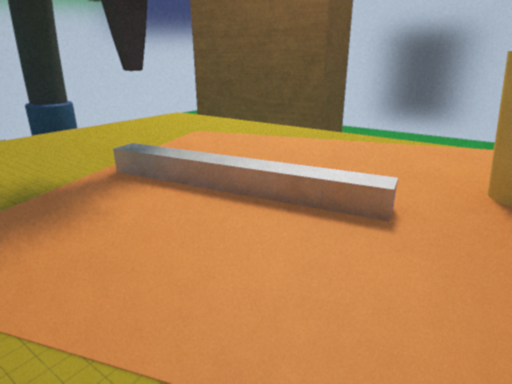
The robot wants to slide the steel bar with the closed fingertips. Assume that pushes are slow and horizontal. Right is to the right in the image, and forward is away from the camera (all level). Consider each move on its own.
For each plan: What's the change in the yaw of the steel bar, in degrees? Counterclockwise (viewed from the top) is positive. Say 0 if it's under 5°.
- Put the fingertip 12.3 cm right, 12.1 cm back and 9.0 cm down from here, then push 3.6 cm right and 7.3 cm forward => 32
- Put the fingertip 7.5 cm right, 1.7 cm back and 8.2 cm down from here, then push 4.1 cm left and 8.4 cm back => 30
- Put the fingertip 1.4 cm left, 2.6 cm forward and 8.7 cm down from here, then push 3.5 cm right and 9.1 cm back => 19
